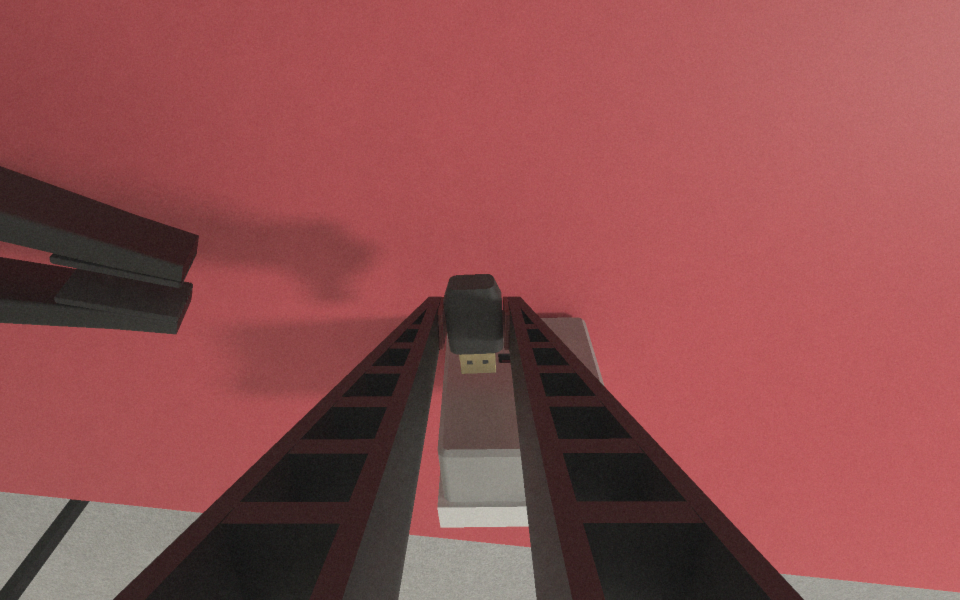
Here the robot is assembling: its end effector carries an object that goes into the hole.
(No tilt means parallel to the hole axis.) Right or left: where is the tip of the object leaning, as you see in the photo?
right
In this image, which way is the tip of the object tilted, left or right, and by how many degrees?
Right, 2 degrees
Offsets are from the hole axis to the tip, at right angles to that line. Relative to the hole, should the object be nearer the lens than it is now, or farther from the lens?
Farther
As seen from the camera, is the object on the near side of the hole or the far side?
near
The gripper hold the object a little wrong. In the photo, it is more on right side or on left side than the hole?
Left side
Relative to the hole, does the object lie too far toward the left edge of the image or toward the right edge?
It lies too far toward the left edge.
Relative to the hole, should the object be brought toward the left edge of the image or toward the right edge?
It should be brought toward the right edge.
